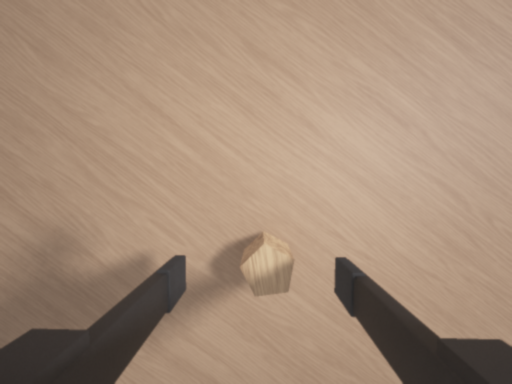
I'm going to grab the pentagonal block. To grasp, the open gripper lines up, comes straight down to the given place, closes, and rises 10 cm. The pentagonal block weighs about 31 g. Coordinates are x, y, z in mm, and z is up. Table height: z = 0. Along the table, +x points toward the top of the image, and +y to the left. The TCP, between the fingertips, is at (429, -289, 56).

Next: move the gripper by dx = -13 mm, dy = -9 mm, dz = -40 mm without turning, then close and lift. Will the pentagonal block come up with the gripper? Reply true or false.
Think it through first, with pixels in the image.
Open fingertips: (212, 264) and (325, 266)
Their height above the table: 16 mm
Way in: clear.
The fingers overlap it by 22 mm from their tips.
Width at the pads: 43 mm
Once gripped, the pads press on it about 5° from head-on.
Weight: about 31 g
Center of mass: (267, 261), 5 mm horizontally from the middle of where it's gripped
The pads can hold that.
Answer: true

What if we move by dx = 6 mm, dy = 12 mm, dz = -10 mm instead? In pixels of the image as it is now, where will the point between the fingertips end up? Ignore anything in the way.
(244, 259)

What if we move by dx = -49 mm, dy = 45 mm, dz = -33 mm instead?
(211, 306)

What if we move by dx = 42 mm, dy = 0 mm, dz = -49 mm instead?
(259, 206)
